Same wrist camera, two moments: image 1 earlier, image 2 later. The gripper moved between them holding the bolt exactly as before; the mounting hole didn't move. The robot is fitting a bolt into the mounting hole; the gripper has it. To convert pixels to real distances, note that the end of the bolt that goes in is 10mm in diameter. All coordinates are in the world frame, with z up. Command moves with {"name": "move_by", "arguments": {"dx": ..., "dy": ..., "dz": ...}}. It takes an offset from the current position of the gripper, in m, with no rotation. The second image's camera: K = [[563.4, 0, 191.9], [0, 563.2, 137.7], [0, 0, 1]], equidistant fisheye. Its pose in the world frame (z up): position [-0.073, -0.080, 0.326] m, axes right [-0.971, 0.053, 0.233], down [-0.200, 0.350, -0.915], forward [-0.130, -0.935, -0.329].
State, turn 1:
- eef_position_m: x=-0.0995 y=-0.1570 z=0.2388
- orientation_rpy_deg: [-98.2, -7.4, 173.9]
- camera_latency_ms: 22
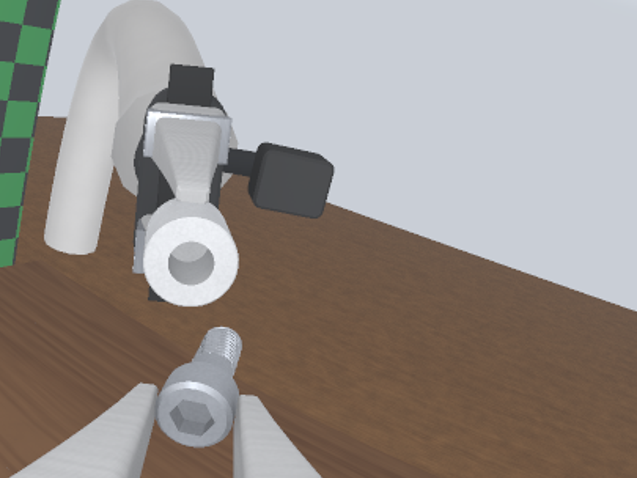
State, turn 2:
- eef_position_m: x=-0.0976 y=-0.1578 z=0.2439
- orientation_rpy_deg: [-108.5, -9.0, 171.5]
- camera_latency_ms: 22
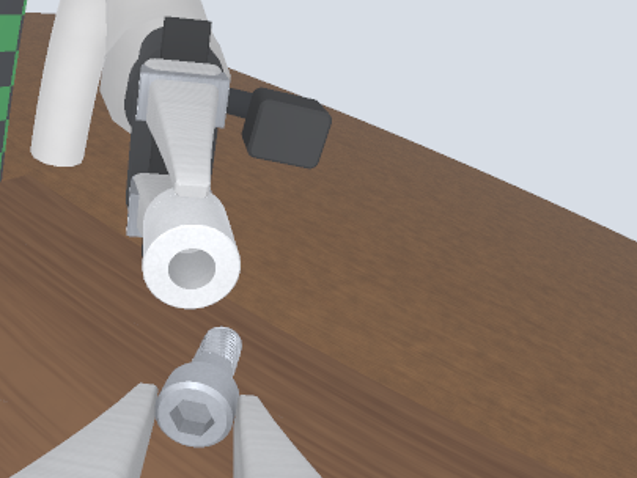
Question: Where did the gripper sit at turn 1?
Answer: x=-0.0995 y=-0.1570 z=0.2388
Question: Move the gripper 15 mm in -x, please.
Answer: {"name": "move_by", "arguments": {"dx": -0.0150, "dy": 0.0000, "dz": 0.0000}}
